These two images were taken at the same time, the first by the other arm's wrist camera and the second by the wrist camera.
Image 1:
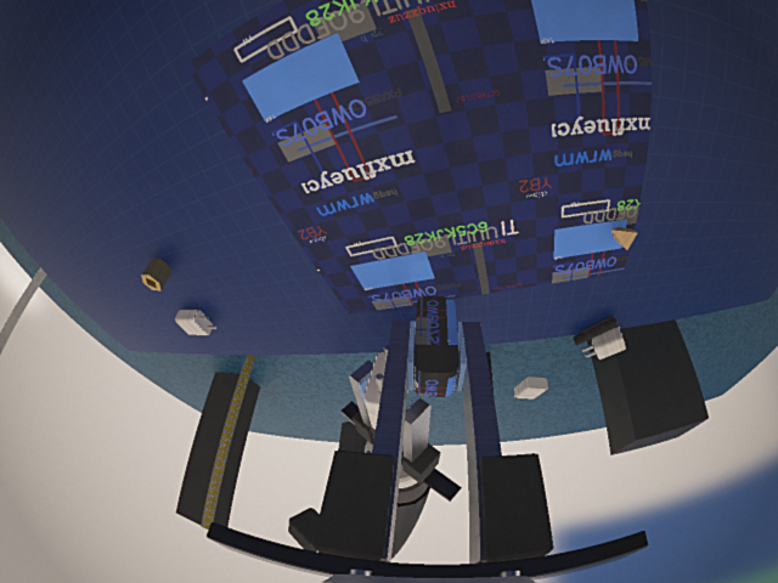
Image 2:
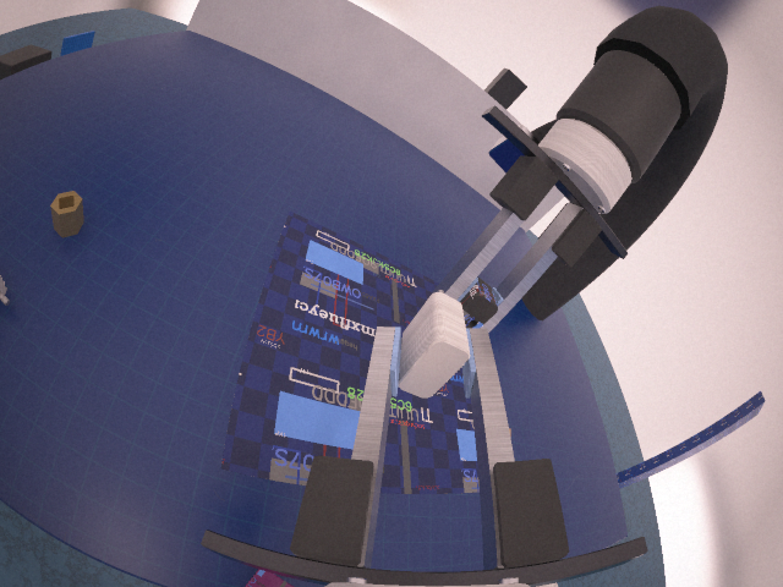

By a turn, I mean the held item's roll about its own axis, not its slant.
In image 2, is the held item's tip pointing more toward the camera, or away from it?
away
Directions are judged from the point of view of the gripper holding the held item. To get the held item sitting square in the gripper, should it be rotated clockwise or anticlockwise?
anticlockwise
